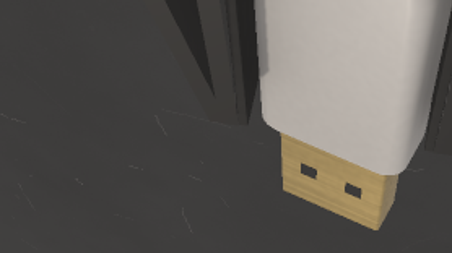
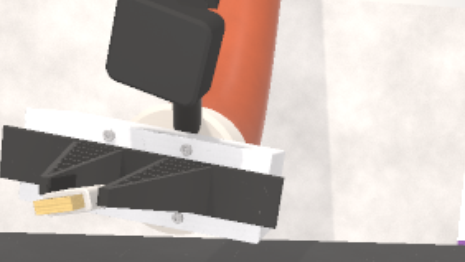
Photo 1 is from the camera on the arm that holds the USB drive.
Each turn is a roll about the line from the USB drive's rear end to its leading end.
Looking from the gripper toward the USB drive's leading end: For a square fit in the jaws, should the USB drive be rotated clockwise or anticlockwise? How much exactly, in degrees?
anticlockwise, 17°
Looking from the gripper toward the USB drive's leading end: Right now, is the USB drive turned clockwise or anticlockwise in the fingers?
clockwise
